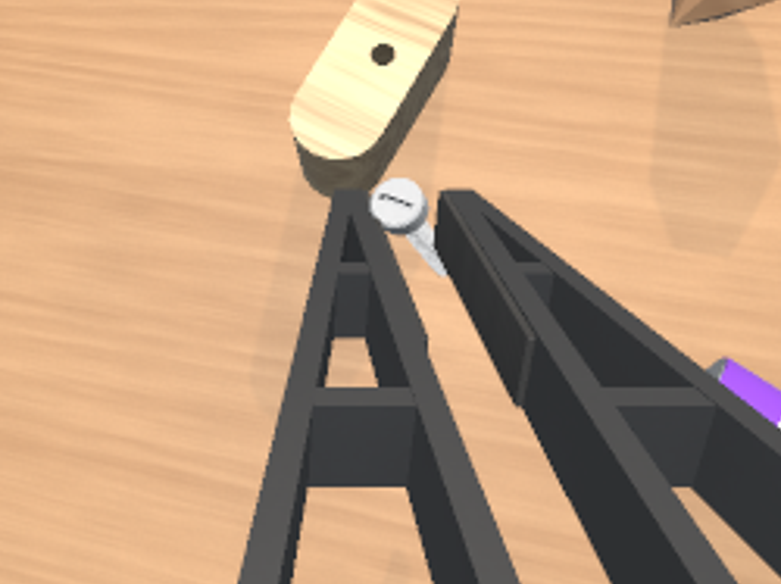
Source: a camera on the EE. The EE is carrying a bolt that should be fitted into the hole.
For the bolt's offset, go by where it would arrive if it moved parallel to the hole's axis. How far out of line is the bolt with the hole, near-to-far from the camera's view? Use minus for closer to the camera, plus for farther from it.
-40 mm

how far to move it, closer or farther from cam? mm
farther, 40 mm

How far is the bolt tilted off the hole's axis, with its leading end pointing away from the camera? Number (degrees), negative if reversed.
-1

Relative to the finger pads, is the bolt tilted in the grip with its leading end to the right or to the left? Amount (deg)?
right, 26°

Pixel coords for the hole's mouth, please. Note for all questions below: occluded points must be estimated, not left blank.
[383, 54]

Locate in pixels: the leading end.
[444, 266]

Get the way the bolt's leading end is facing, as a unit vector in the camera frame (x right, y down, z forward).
[0.44, 0.35, 0.83]

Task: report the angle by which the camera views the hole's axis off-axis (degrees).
28°

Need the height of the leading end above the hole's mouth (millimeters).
1 mm

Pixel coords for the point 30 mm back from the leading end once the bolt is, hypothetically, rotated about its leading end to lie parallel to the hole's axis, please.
[459, 214]

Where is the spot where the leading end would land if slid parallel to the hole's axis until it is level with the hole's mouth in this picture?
[444, 266]
